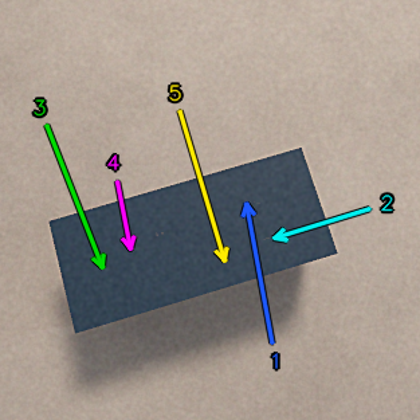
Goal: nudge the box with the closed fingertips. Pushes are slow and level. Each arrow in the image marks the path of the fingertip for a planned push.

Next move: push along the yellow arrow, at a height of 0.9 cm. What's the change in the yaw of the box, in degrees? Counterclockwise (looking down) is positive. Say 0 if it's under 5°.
-37
